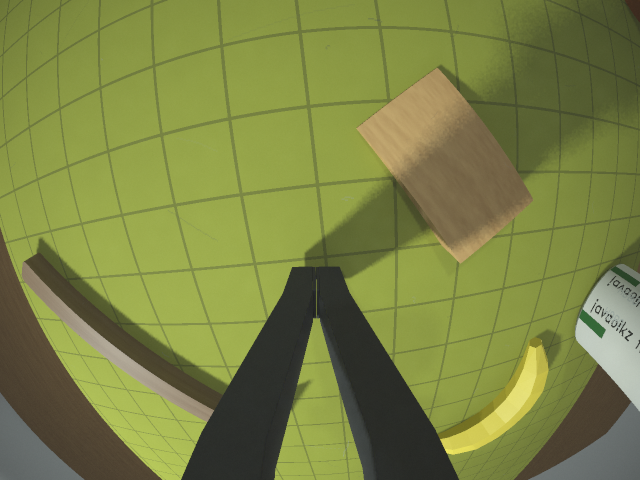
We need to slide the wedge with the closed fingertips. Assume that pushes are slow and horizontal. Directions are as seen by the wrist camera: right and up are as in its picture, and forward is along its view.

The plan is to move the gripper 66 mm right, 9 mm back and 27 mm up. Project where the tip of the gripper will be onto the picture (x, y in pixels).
(462, 219)

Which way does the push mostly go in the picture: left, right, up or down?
right

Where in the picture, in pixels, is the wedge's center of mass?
(458, 177)

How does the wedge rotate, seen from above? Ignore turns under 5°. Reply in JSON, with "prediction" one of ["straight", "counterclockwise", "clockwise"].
{"prediction": "counterclockwise"}

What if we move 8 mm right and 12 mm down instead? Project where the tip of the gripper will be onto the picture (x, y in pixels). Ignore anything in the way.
(333, 305)

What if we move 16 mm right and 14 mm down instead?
(352, 311)
